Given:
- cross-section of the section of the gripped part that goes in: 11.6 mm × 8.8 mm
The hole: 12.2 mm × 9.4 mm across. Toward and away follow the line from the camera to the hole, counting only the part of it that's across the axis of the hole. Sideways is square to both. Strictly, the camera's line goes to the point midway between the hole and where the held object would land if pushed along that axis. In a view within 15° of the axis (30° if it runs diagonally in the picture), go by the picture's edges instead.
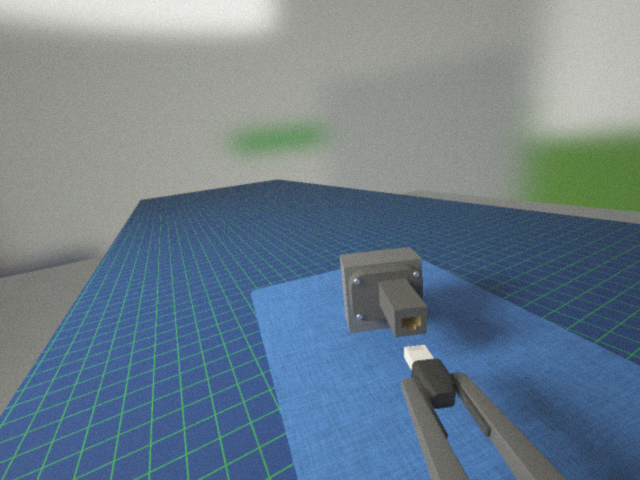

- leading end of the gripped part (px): [414, 350]
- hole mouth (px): [410, 322]
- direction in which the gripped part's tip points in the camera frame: [-0.09, -0.29, 0.95]
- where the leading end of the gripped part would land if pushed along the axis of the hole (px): [400, 326]
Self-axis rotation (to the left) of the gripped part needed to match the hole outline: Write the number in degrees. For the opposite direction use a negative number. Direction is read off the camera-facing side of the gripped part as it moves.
2
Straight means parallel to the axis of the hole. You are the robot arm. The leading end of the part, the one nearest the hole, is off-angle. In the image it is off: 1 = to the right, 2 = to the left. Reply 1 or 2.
2
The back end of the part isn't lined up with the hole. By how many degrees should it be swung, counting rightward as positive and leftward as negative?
-2°
